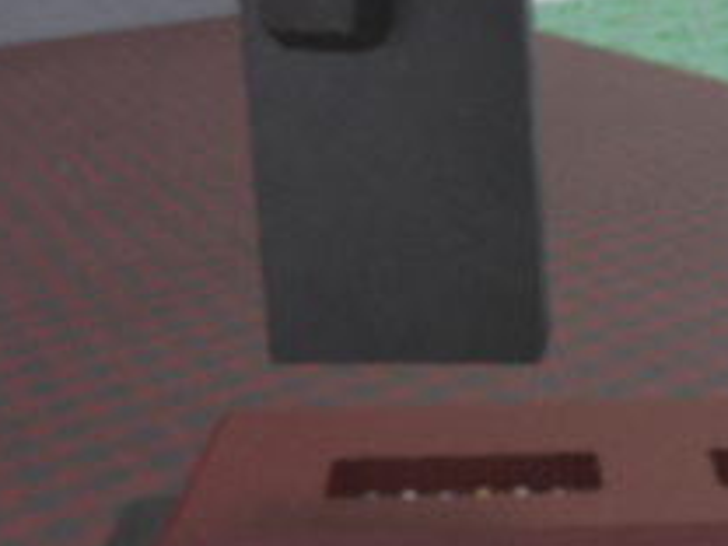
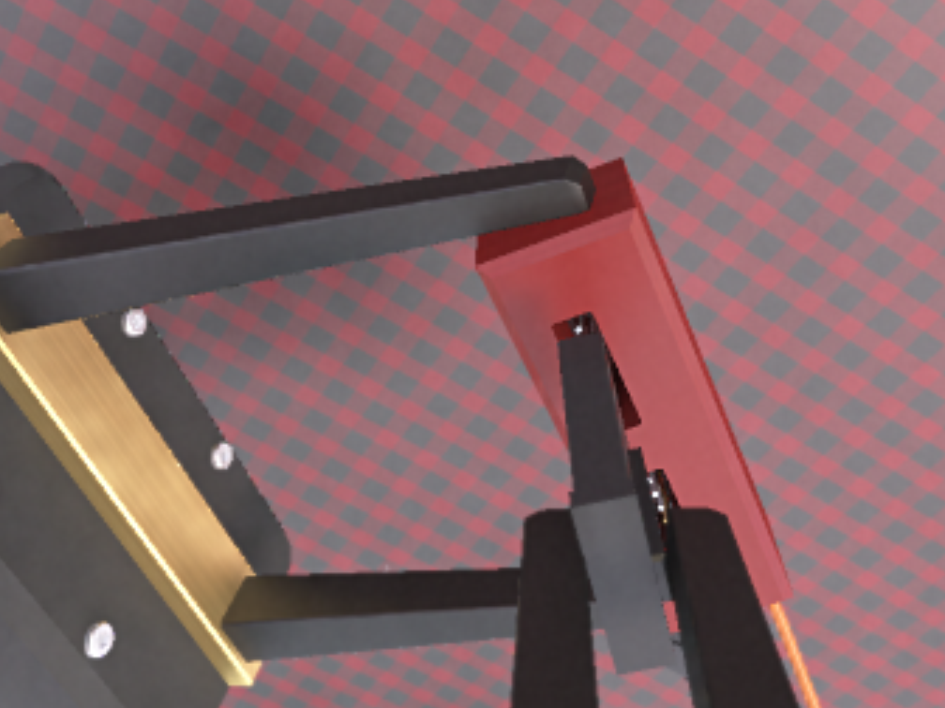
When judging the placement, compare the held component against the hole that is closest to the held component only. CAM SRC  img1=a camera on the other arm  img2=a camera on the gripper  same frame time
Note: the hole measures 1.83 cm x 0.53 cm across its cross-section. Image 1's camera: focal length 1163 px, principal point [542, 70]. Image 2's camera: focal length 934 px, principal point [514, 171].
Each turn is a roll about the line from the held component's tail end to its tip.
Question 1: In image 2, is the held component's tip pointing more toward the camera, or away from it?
Away
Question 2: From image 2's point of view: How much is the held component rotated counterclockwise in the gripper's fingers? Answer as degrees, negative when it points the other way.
13
